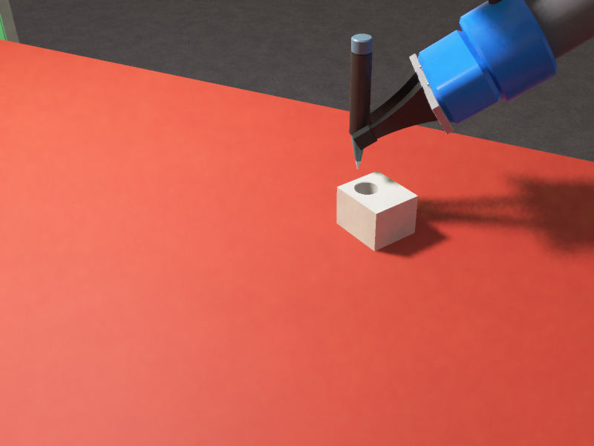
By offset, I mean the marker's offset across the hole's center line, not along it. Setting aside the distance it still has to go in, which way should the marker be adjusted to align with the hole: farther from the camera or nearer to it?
Nearer

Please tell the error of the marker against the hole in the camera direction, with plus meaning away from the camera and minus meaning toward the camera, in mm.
+29.1 mm

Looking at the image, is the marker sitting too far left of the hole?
Yes
